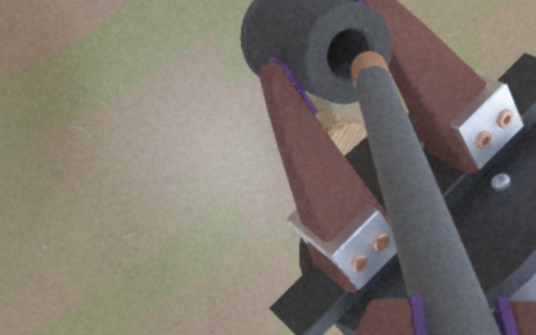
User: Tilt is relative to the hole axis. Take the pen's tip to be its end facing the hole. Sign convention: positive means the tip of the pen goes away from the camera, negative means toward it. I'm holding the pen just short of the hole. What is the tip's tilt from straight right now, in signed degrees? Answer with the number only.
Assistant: 22
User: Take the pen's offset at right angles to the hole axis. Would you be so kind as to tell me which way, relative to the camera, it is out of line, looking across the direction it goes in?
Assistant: Away from the camera
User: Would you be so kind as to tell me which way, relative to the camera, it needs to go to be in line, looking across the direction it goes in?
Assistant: Toward the camera
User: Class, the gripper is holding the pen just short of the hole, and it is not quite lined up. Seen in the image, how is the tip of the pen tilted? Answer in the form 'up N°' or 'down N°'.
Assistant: up 11°
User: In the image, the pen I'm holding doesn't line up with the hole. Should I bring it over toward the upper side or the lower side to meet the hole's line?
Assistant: upper
